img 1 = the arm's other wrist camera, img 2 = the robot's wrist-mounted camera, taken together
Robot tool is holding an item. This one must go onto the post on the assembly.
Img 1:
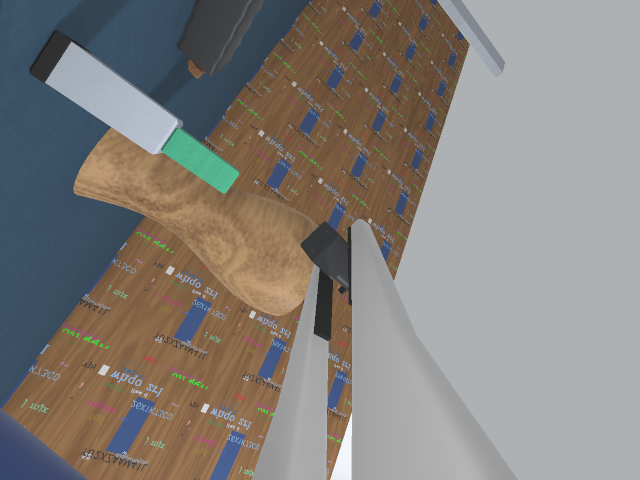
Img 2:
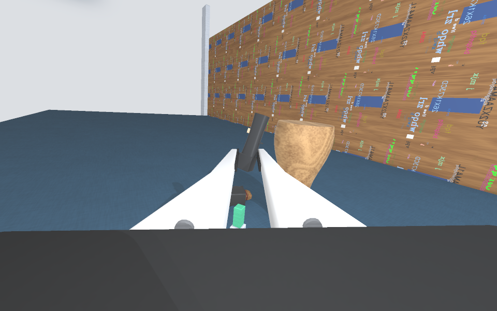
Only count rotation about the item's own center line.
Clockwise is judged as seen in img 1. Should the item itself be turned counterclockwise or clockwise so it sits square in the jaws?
Clockwise
